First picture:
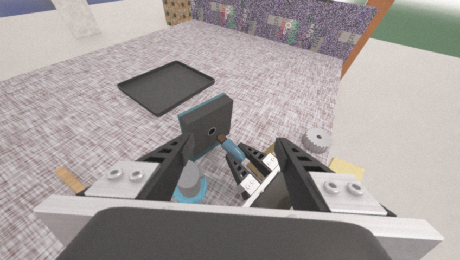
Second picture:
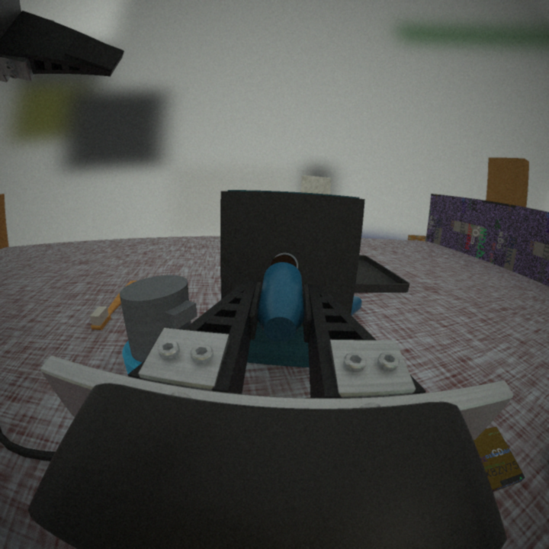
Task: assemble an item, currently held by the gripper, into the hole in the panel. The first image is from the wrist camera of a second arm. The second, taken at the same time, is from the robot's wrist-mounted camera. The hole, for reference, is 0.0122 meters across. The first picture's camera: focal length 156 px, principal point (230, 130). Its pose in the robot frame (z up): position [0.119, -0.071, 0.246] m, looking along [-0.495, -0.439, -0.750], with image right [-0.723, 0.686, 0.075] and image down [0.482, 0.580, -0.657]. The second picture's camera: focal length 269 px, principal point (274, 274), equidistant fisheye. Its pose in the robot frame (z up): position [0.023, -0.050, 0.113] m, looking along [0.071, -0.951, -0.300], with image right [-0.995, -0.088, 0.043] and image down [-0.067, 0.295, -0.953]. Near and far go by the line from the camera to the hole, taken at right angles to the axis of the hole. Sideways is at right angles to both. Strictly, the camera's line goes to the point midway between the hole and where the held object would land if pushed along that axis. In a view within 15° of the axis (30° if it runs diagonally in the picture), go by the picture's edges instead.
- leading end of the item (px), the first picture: (218, 135)
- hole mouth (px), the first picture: (211, 131)
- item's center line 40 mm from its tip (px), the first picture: (239, 156)
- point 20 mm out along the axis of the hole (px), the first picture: (221, 139)
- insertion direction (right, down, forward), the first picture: [-0.69, -0.58, 0.44]
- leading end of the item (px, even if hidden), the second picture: (283, 264)
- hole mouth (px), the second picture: (284, 265)
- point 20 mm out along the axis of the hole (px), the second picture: (282, 277)
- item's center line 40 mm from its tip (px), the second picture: (280, 316)
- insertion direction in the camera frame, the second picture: [0.09, -0.30, 0.95]
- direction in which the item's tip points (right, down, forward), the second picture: [0.05, -0.46, 0.88]
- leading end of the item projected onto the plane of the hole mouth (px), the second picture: (284, 257)
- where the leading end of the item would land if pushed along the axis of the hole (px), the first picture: (211, 129)

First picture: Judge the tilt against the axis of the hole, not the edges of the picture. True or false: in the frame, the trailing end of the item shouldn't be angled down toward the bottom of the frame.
True

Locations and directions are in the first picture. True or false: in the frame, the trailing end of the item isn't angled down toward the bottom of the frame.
False

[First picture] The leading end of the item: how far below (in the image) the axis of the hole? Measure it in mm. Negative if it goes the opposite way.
-1.9

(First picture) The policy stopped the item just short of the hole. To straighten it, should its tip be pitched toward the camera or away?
Its tip should be pitched away from the camera.

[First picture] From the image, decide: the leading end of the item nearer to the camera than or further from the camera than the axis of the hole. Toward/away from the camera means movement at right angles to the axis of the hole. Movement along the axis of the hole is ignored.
nearer

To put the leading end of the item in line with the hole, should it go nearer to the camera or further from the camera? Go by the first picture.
further
